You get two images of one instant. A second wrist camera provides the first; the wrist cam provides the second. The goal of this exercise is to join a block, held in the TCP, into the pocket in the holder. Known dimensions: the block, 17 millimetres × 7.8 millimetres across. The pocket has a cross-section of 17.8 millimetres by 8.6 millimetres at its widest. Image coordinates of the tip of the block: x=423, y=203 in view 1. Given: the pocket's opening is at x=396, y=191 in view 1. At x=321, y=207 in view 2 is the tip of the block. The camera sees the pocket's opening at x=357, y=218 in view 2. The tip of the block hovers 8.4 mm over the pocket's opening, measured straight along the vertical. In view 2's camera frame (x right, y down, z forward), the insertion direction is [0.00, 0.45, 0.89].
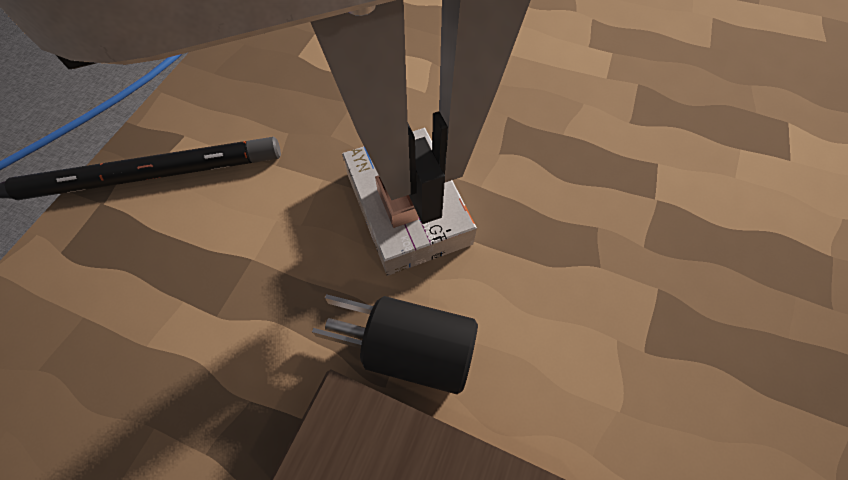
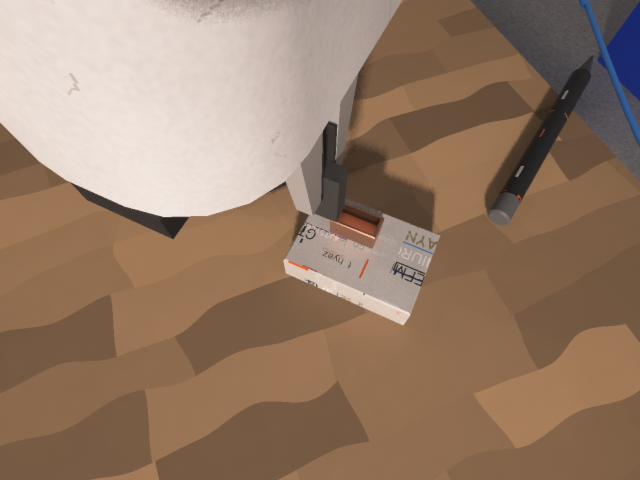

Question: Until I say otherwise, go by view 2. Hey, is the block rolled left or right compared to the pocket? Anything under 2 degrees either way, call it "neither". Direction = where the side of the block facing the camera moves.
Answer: neither
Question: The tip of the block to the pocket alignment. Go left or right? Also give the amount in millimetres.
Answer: 15.4 mm right
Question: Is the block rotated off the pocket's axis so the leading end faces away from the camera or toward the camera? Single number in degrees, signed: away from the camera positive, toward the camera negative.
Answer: 0
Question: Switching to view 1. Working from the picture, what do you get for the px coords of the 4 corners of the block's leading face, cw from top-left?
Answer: x=405, y=188, x=424, y=182, x=442, y=218, x=422, y=225
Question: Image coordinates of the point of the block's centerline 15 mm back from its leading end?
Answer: x=423, y=179
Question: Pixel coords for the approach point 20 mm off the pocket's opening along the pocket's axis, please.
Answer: x=393, y=160
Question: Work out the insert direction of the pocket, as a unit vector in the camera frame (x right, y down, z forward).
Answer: [0.00, 0.45, 0.89]
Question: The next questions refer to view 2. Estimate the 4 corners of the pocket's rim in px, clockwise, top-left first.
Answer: x=342, y=203, x=380, y=218, x=373, y=235, x=334, y=219
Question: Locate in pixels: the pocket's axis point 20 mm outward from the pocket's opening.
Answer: x=361, y=192
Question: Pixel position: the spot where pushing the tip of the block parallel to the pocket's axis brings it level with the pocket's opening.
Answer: x=320, y=217
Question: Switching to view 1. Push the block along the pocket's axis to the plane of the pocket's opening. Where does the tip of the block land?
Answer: x=423, y=214
